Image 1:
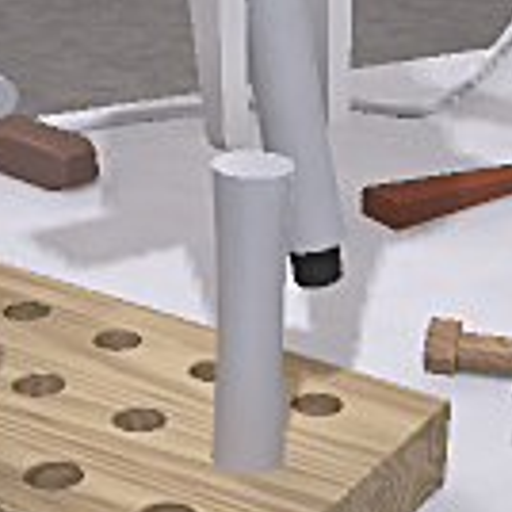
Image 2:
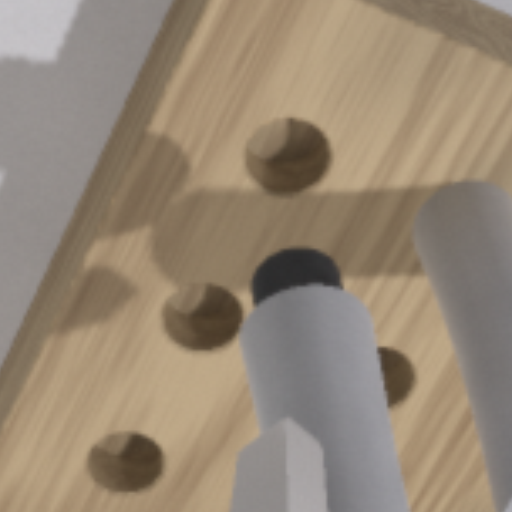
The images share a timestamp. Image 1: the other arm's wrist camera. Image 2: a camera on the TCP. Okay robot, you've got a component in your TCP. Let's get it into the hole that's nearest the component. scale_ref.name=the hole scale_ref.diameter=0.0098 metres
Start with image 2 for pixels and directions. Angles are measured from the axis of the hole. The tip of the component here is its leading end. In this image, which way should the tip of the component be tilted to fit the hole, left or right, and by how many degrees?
Right, 2 degrees

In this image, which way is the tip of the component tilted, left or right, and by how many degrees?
Left, 2 degrees

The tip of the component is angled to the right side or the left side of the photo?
It is angled to the left side.

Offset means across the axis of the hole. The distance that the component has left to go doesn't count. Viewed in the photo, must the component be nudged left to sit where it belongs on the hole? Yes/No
No

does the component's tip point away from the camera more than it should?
no

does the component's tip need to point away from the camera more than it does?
yes
